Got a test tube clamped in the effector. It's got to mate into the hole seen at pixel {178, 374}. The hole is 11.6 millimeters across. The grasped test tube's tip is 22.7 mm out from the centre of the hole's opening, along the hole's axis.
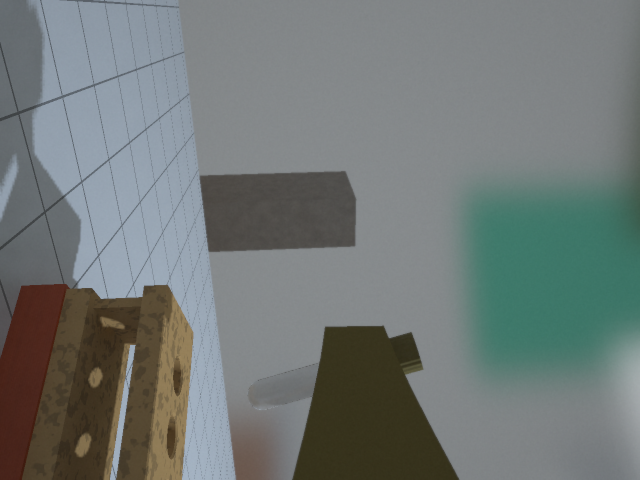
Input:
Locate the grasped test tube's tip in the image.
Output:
(248, 398)

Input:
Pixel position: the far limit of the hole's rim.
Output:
(182, 375)

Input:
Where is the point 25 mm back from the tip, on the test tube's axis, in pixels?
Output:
(331, 375)

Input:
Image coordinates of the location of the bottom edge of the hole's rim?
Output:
(177, 394)

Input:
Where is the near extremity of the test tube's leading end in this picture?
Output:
(246, 398)

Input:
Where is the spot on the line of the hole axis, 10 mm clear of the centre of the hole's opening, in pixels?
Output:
(210, 373)

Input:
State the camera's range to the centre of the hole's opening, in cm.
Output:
16.3 cm

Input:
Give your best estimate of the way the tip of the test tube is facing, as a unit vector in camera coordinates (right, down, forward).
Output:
[-0.95, 0.29, 0.09]

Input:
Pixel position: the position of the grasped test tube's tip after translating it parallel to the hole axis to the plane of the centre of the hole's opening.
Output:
(169, 402)

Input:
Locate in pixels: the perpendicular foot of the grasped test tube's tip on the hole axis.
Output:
(251, 371)

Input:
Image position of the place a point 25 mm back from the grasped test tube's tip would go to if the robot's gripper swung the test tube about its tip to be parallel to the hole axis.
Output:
(334, 393)

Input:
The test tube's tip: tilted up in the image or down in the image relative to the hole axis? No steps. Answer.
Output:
Down

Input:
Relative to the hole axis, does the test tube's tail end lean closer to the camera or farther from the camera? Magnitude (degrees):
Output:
12 degrees closer

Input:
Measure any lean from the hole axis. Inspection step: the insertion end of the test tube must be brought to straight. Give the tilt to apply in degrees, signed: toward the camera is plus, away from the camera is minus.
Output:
12°

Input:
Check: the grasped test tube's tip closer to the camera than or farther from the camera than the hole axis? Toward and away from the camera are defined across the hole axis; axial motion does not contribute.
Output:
Closer

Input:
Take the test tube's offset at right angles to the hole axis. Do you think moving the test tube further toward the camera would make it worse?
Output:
Yes
